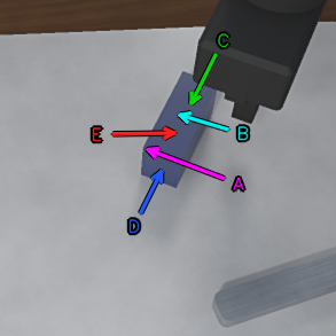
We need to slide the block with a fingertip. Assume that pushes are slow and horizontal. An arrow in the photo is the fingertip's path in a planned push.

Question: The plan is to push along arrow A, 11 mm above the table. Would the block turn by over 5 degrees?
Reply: Yes
